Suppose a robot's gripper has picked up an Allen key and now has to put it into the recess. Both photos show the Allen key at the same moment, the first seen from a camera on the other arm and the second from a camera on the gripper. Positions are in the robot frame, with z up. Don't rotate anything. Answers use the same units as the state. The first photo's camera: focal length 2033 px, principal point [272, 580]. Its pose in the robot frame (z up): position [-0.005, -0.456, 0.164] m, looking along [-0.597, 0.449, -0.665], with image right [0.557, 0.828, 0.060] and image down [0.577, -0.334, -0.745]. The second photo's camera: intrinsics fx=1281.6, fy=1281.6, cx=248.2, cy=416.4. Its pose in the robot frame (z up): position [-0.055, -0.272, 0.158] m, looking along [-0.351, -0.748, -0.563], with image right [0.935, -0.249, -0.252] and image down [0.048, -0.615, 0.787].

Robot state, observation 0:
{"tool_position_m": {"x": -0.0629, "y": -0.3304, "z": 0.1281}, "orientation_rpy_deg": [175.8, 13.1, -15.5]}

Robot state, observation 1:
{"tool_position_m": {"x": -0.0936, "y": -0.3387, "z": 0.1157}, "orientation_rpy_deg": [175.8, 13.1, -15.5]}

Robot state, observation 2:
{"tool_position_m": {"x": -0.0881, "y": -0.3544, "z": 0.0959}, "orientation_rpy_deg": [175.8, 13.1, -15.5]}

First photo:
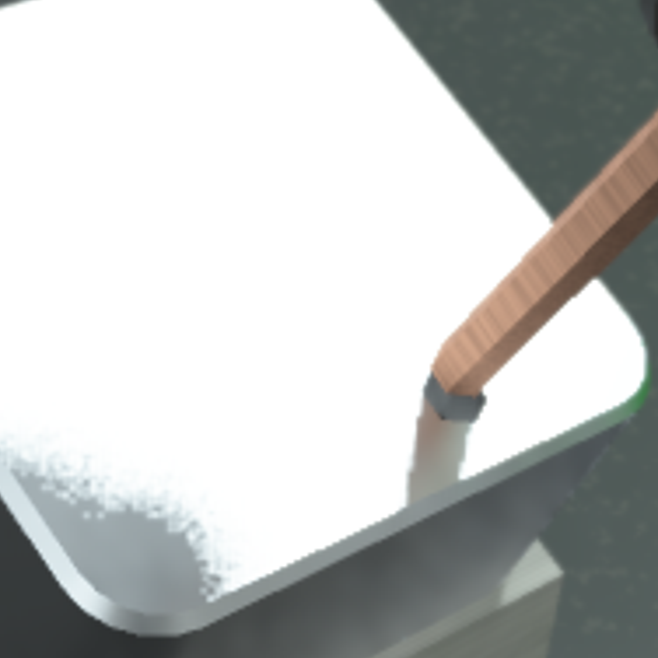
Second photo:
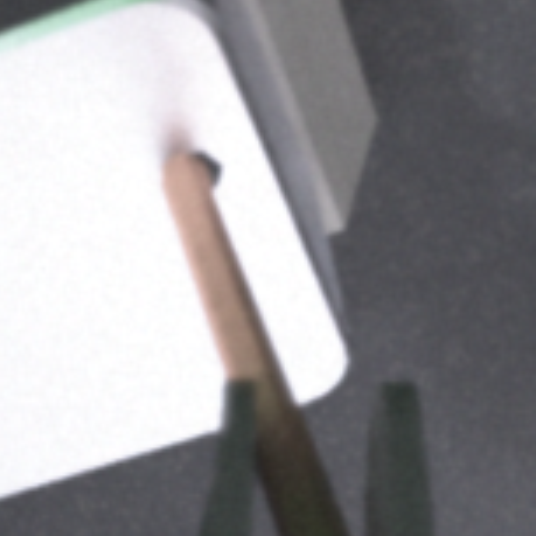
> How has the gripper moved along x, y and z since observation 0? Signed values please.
{"x": -0.0252, "y": -0.0240, "z": -0.0322}

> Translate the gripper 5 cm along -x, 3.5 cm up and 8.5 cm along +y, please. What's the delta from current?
{"x": -0.0500, "y": 0.0850, "z": 0.0350}
